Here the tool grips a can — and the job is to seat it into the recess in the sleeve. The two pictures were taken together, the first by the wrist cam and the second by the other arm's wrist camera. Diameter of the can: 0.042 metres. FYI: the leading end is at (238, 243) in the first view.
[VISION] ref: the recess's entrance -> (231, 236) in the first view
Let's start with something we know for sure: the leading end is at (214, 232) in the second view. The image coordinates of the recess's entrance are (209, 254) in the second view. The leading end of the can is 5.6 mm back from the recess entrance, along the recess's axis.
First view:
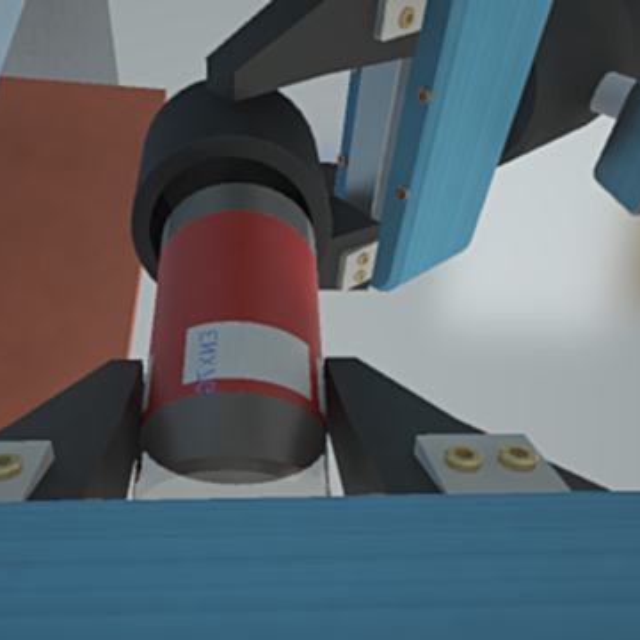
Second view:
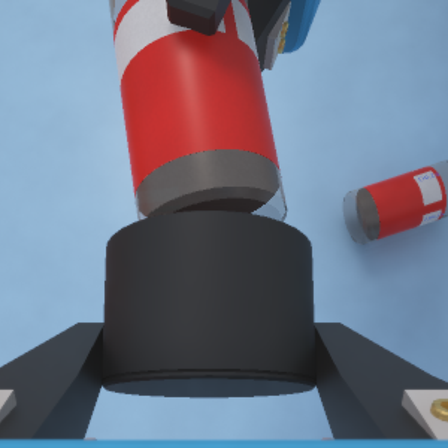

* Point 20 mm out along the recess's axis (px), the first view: (232, 279)
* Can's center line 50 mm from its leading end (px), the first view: (235, 390)
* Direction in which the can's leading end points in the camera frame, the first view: [0.01, -0.86, 0.52]
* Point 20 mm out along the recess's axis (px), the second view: (209, 188)
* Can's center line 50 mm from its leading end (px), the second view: (189, 79)
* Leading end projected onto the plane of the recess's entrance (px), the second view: (214, 251)
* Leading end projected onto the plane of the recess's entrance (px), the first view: (238, 231)
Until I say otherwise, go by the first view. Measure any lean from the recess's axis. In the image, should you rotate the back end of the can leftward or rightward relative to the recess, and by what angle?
Rightward, 2°
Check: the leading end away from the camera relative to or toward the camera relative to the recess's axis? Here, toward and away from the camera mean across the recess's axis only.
Toward
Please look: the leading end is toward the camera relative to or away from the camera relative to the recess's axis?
Toward
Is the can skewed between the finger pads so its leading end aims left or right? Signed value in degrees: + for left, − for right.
-2
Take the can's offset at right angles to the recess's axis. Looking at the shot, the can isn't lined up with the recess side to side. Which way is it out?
Right
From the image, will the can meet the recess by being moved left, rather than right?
Yes
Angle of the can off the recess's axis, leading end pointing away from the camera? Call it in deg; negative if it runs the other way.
-9
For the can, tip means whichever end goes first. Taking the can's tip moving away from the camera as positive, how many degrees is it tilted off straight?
-9°
